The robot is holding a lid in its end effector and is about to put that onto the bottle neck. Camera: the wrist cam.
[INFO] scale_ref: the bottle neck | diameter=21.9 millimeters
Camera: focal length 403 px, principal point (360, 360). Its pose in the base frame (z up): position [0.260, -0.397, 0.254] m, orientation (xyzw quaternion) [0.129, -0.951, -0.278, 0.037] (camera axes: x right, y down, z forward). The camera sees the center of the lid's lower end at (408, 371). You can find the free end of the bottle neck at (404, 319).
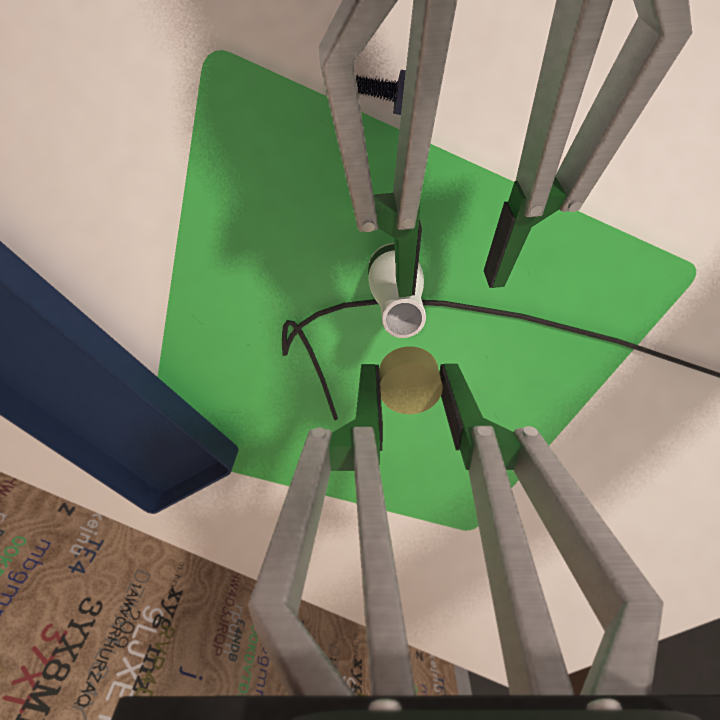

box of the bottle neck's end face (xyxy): [383, 300, 425, 337]
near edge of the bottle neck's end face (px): (400, 300)
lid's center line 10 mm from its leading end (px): (409, 384)
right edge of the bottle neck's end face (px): (425, 315)
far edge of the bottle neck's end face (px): (407, 337)
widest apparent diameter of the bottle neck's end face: 42 px
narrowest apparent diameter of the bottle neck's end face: 37 px
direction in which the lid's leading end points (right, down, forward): [0.04, -0.54, 0.84]
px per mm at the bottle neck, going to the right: 2.0
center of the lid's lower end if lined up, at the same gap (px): (410, 353)
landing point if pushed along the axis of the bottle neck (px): (402, 336)
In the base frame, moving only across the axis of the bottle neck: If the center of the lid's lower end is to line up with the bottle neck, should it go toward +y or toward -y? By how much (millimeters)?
9 mm -y
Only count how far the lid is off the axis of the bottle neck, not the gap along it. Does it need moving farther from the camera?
No.
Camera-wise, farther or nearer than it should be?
Farther
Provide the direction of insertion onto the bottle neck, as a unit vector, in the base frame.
[0.00, 0.00, -1.00]
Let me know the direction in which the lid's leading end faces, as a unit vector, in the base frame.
[-0.03, -0.01, -1.00]
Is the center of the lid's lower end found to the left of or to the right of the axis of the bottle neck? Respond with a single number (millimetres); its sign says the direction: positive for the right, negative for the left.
-3
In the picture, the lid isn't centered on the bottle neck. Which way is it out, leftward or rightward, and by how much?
Leftward, 3 mm
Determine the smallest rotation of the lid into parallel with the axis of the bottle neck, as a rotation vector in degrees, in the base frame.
[0, -2, 0]
